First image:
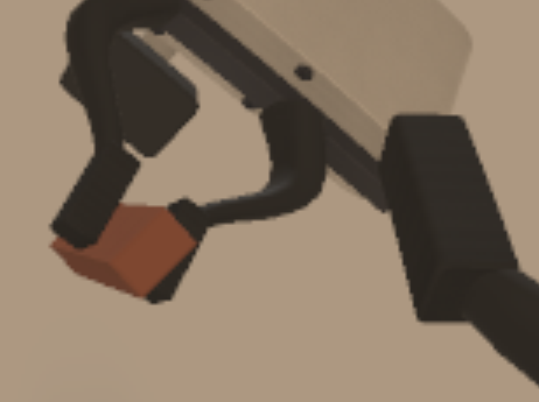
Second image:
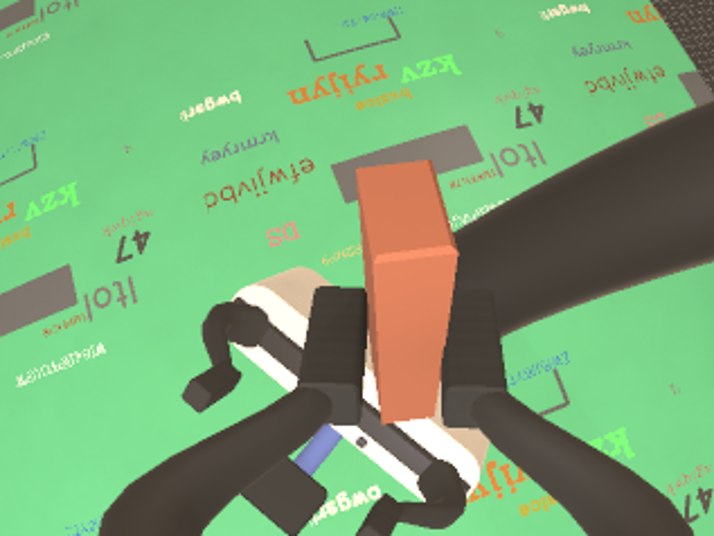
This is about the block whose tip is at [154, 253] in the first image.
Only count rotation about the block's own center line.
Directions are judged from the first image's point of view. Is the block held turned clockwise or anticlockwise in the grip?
clockwise
